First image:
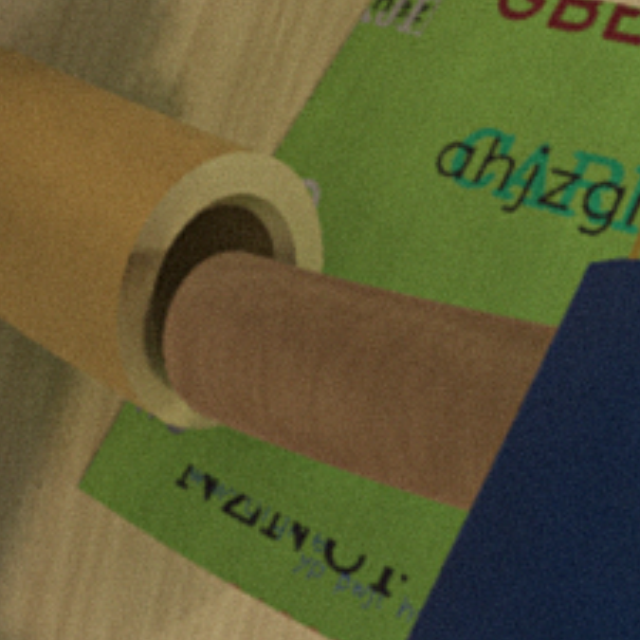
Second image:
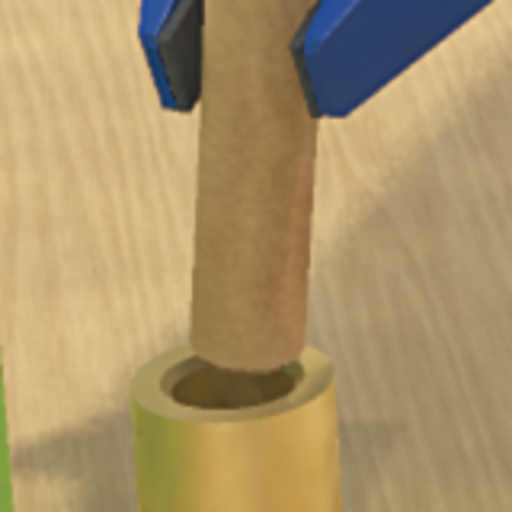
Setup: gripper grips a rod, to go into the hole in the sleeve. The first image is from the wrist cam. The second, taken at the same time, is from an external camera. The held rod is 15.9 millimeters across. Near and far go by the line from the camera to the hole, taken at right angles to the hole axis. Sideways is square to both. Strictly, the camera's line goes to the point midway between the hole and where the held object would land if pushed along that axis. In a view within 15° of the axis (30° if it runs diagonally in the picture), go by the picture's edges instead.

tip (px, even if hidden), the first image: (215, 330)
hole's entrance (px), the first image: (227, 293)
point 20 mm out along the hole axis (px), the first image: (396, 366)
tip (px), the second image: (246, 353)
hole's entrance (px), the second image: (232, 378)
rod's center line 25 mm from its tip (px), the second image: (255, 193)
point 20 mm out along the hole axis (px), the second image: (224, 244)
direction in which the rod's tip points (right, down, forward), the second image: [-0.10, 0.93, 0.36]
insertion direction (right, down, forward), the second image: [0.02, 0.96, 0.29]
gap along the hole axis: 1.9 mm
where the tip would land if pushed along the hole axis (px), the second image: (247, 366)
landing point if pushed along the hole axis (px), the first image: (201, 323)
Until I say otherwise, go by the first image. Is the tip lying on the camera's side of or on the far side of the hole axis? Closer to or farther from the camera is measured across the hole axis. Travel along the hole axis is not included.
camera's side
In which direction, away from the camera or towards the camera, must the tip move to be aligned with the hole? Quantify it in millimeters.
1.8 mm away
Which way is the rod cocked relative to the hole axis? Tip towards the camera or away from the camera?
away
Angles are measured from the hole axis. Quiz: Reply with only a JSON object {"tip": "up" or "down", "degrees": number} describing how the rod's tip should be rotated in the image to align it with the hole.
{"tip": "up", "degrees": 5}
